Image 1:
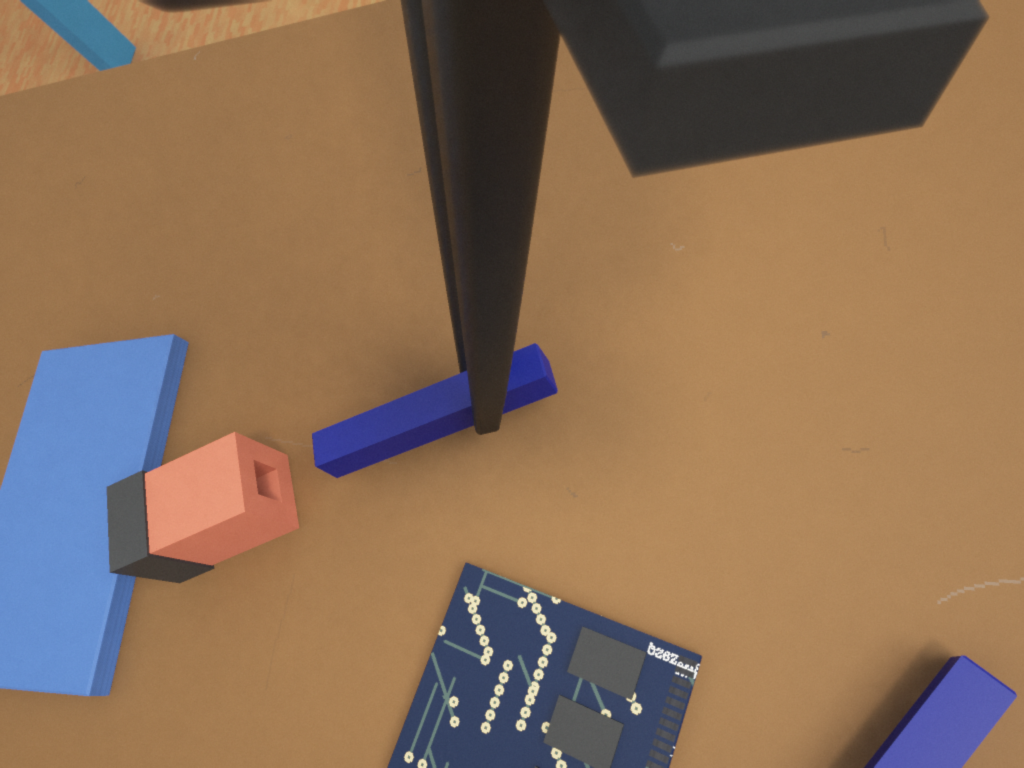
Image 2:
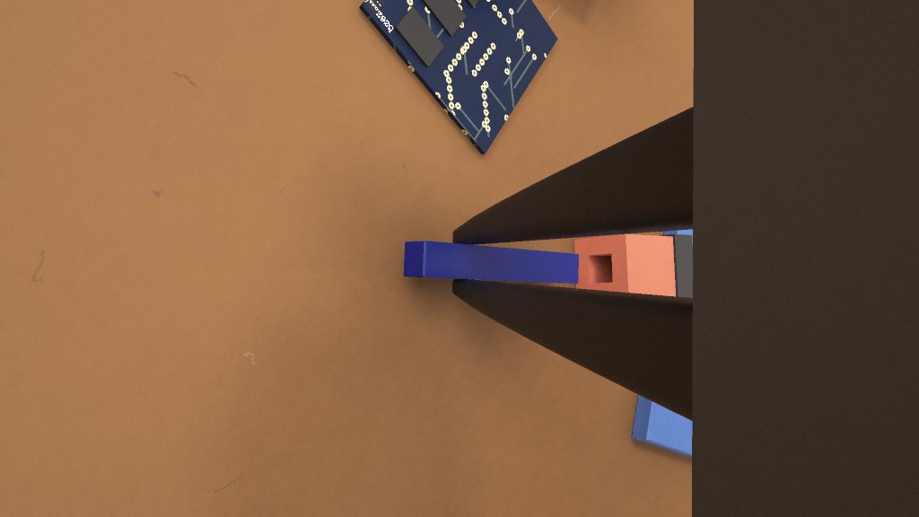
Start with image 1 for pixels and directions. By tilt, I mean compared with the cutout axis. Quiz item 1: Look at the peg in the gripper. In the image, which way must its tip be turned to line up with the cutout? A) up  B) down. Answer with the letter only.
B
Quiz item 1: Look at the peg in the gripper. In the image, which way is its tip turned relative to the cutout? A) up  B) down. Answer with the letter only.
A
